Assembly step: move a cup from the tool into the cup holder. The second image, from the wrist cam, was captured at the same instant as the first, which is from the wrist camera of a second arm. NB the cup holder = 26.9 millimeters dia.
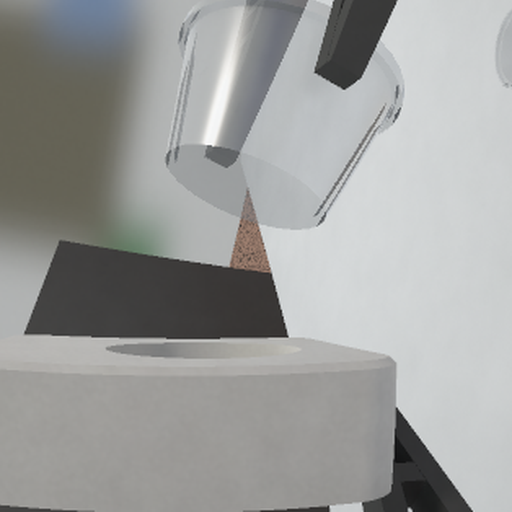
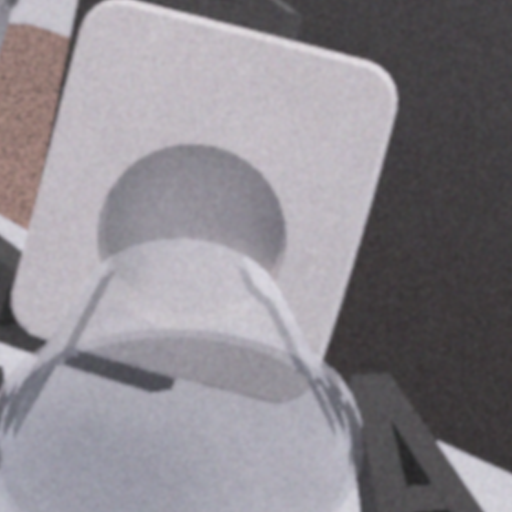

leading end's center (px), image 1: (244, 190)
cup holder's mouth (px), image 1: (203, 349)
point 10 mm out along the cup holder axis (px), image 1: (204, 277)
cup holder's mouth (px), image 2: (191, 238)
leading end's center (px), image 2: (178, 324)
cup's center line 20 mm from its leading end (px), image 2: (173, 453)
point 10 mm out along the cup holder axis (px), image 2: (187, 252)
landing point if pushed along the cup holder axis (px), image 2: (189, 281)
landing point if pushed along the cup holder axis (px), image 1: (244, 348)

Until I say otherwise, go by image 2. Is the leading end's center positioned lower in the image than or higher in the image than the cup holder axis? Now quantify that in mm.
lower, 6.1 mm

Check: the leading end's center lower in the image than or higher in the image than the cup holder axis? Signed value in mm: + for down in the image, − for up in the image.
6.1

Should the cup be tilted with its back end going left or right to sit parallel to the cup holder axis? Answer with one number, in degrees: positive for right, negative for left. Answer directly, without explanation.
-3

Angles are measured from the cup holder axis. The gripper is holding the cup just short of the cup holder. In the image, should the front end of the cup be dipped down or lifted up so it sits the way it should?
down

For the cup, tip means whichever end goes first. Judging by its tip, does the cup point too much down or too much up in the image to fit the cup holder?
up
